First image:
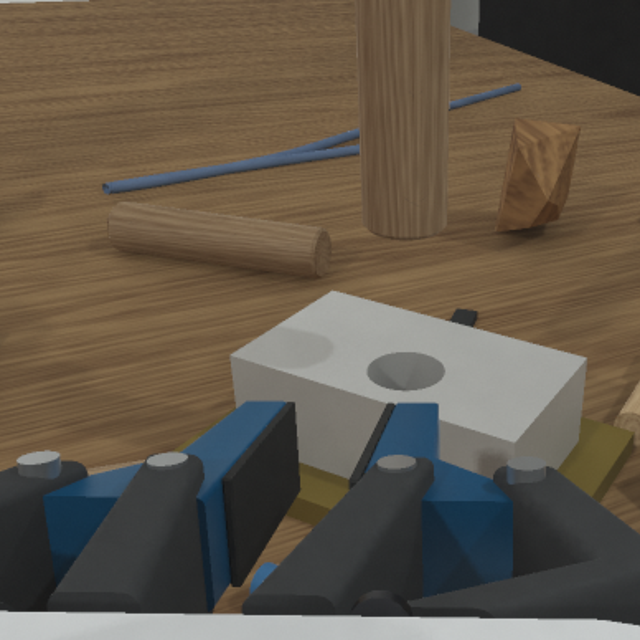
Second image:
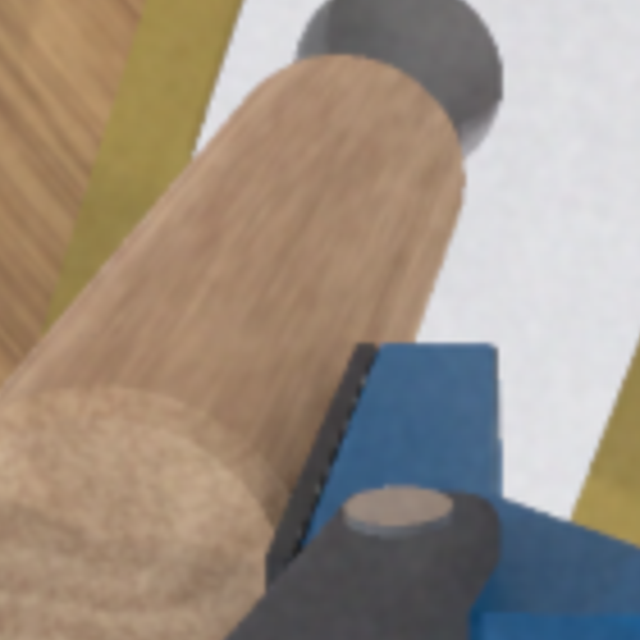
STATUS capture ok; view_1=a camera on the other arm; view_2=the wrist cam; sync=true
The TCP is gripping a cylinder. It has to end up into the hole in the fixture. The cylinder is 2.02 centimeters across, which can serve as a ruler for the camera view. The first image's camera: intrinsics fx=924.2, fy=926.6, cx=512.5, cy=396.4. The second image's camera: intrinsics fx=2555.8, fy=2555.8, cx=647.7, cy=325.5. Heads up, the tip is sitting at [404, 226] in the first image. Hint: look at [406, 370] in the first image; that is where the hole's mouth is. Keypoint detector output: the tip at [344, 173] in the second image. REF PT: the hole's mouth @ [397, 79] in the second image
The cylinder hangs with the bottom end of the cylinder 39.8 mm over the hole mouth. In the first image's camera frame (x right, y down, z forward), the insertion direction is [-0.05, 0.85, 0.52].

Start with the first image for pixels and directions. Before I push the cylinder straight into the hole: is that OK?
Yes. It's lined up and straight, so push it straight in.
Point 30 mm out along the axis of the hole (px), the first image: [405, 264]
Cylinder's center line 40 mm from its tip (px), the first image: [403, 51]
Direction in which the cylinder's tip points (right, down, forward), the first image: [-0.05, 0.85, 0.52]
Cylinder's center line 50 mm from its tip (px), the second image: [240, 355]
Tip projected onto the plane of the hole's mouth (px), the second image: [397, 79]
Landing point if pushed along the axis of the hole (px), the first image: [406, 370]
